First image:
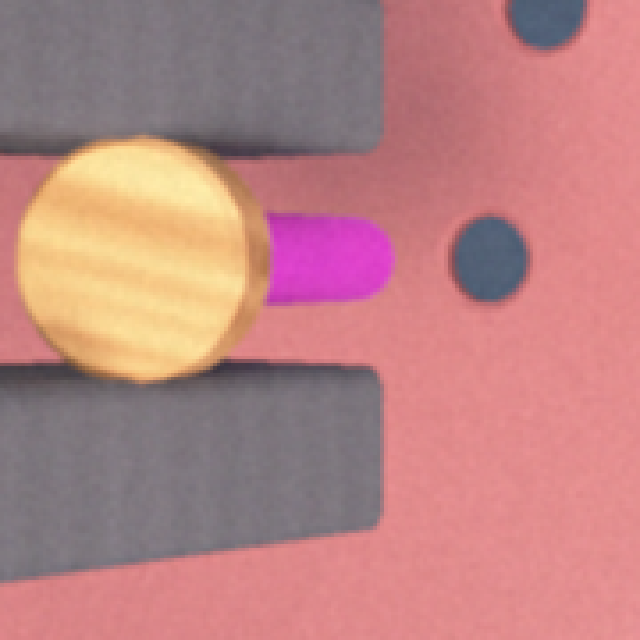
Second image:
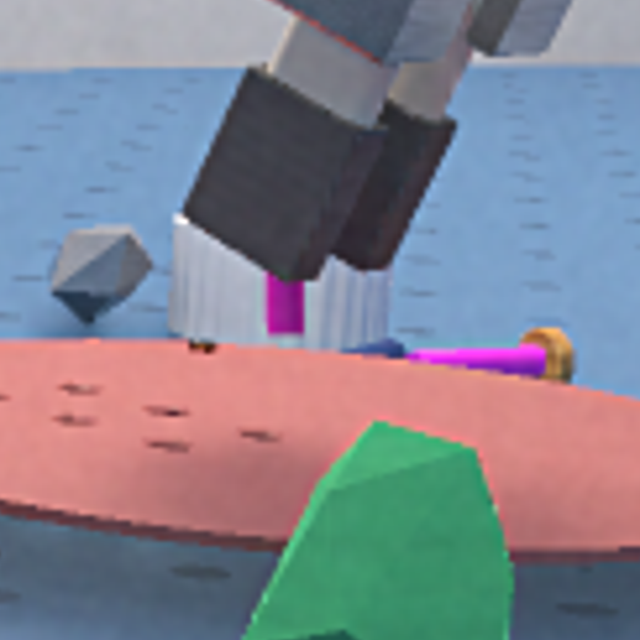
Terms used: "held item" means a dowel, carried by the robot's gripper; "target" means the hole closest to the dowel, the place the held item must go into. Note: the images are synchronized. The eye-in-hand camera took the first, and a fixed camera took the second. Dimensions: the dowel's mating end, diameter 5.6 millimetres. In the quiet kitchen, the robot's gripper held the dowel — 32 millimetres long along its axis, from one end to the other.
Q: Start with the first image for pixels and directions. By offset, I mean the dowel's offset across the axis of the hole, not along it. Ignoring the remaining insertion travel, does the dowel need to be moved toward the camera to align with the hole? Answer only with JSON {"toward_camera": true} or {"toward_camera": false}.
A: {"toward_camera": true}

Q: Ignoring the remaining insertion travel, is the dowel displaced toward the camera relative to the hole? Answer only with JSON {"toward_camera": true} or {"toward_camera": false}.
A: {"toward_camera": false}

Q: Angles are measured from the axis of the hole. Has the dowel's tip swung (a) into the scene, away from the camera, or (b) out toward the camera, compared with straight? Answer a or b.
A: a
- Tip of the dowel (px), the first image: (353, 259)
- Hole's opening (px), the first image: (483, 258)
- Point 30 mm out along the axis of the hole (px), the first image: (275, 255)
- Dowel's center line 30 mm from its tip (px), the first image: (147, 259)
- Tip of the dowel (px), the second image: (285, 334)
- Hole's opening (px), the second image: (260, 434)
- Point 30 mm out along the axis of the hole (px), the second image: (278, 232)
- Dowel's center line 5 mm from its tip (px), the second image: (284, 300)
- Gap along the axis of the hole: 15.2 mm
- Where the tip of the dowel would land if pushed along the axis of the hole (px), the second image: (276, 436)
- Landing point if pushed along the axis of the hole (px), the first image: (451, 260)

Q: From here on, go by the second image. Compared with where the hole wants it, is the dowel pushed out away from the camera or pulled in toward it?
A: Pulled in
